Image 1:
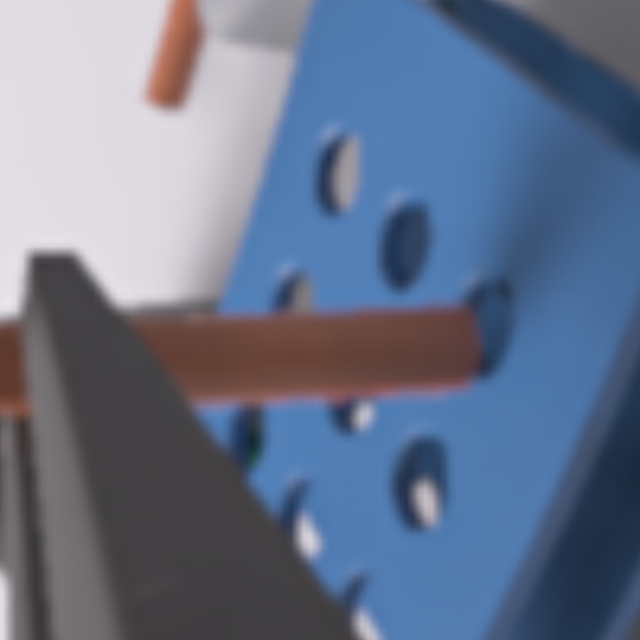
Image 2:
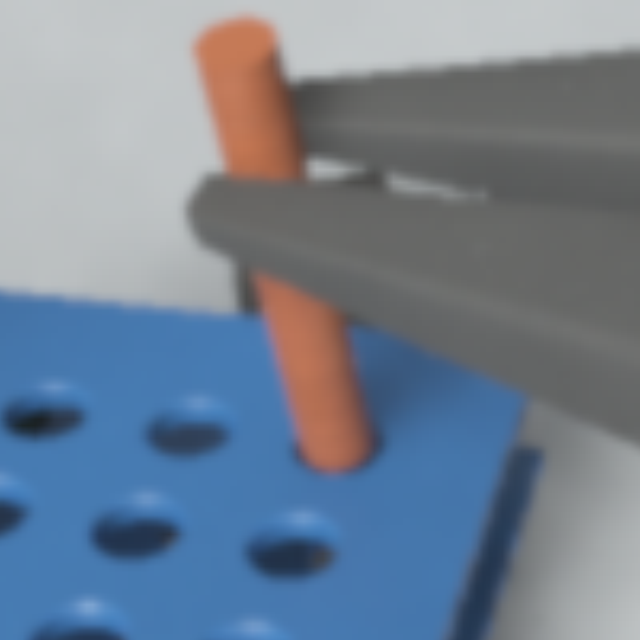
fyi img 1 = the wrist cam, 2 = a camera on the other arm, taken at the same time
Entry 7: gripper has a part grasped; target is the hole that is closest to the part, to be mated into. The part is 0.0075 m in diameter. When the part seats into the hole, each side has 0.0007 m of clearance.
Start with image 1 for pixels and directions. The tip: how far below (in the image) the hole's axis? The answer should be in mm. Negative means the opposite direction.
2.0

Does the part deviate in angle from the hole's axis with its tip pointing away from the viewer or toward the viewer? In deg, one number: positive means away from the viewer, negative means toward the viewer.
-8

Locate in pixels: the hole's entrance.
(481, 325)

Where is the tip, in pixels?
(459, 347)

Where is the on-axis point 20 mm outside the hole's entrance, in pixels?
(283, 309)

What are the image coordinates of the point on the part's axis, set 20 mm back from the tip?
(244, 358)

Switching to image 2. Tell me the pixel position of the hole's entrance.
(338, 444)

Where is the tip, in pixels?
(338, 442)

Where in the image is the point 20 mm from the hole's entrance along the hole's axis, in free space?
(324, 285)

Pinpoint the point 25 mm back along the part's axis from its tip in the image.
(291, 262)

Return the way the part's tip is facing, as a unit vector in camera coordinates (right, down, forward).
[0.11, 0.73, 0.67]

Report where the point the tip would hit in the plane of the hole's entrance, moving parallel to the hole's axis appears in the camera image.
(339, 457)

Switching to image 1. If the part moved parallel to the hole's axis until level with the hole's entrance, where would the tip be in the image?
(477, 348)
